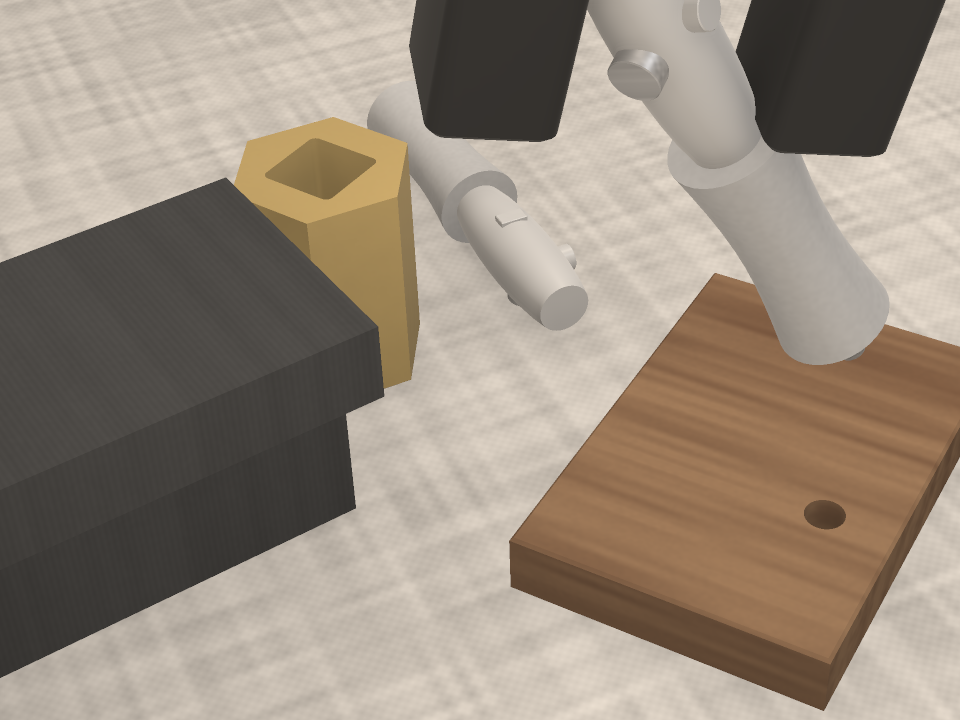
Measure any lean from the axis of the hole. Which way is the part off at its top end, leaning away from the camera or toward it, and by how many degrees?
Toward the camera, 14.4°
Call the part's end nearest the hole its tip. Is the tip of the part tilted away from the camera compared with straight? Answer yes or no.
yes
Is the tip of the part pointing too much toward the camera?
No
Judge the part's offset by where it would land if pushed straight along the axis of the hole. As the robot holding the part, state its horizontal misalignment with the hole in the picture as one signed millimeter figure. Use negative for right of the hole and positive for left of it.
-1 mm
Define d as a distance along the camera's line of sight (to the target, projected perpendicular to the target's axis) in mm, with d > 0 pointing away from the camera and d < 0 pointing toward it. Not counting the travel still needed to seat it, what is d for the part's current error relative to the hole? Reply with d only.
-1
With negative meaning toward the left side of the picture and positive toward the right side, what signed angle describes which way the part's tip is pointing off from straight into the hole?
+24.6°
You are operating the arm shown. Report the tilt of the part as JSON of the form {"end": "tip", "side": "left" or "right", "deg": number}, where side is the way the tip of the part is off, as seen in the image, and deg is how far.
{"end": "tip", "side": "right", "deg": 24.6}
